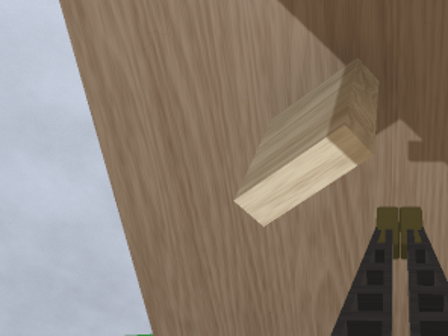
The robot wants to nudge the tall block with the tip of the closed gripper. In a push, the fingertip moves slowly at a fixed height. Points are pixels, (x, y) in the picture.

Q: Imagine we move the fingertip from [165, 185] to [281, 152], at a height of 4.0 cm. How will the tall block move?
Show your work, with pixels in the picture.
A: In the picture, it goes mostly right.
The center of mass is at [314, 134]. Projected to the push's height, it's at [311, 143].
The push's line passes through the center of mass.
Pushing right, through the center of mass, slides it with almost no turn.
Answer: It slides along with almost no turn.
